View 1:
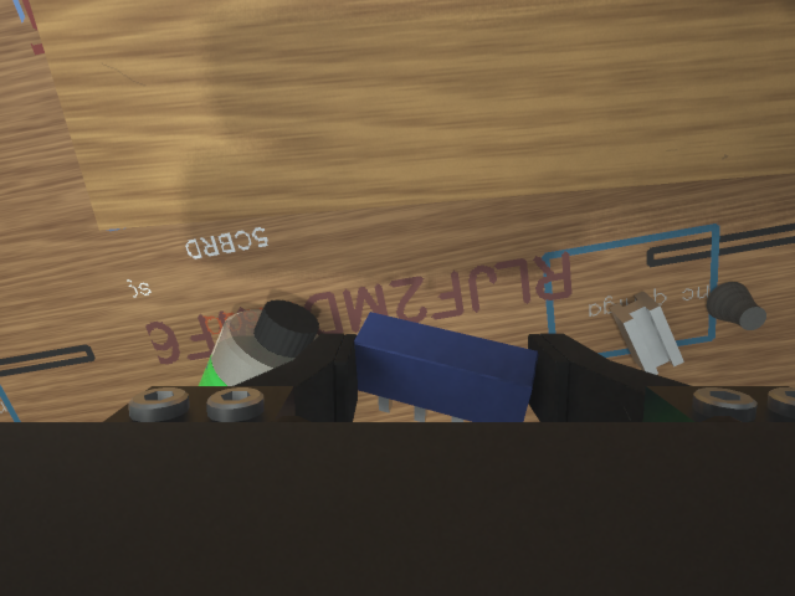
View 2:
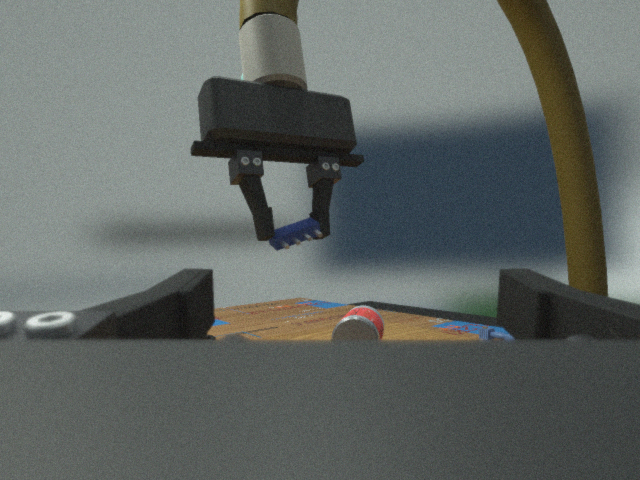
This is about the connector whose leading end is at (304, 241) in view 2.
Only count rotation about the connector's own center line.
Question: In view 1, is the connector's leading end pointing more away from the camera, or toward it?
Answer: Away
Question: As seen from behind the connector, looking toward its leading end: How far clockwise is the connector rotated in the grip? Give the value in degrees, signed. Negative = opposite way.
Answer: 19
